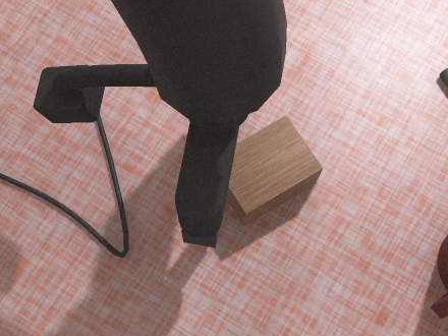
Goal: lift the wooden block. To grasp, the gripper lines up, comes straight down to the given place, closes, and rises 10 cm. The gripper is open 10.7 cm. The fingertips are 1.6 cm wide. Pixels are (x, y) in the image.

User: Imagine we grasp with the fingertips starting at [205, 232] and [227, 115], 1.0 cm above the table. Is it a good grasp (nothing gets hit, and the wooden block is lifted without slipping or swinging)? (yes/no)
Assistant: no
